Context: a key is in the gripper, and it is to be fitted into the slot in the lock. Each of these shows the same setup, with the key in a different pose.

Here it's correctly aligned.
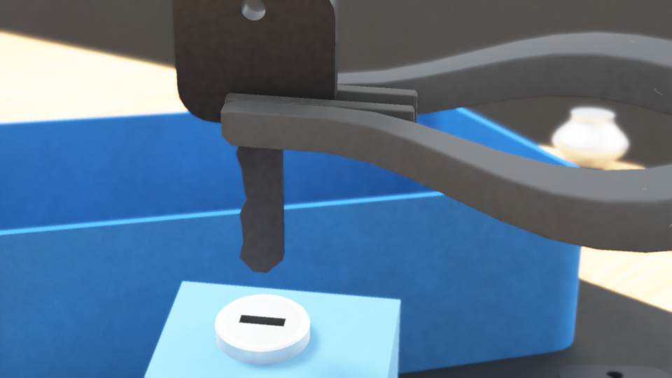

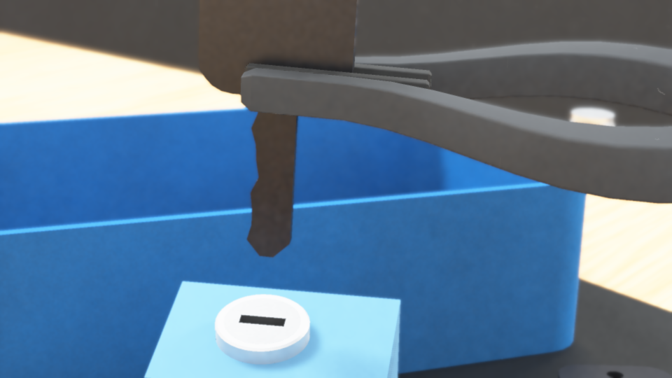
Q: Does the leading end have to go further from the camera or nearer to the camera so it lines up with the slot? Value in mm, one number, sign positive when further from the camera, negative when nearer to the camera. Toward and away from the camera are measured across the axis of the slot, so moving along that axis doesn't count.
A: -3
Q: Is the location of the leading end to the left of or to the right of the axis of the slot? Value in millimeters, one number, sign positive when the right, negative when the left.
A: 1
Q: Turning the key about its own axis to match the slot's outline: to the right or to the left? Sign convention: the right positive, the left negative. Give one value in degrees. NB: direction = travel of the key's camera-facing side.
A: -0.2
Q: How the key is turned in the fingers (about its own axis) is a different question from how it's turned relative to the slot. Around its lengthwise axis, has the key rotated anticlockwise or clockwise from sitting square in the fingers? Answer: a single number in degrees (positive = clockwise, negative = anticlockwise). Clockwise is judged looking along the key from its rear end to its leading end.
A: 0.0
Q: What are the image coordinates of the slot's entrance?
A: (262,320)
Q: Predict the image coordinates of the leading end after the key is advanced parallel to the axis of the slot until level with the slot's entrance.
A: (268,312)

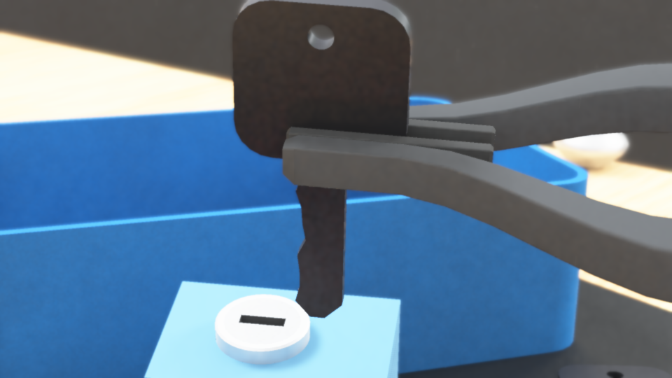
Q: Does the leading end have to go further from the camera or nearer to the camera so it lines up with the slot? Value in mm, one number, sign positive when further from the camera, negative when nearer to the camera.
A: 21
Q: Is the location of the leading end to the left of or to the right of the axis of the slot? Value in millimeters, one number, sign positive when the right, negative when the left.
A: 10
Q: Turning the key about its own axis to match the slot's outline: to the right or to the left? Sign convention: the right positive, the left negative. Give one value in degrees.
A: 0.3
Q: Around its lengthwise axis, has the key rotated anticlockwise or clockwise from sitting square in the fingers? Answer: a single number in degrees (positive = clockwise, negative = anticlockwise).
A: 0.0
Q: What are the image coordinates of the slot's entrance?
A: (262,320)
